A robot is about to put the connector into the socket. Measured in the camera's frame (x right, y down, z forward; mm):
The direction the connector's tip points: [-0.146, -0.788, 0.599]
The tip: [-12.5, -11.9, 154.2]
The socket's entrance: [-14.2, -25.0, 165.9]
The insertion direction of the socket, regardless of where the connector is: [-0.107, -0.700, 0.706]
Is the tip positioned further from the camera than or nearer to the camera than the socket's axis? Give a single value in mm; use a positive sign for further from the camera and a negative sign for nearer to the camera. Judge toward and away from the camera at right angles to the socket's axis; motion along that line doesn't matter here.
1
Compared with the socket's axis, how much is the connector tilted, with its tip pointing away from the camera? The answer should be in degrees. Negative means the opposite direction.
-7.9
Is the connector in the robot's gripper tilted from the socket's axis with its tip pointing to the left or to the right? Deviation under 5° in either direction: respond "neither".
neither
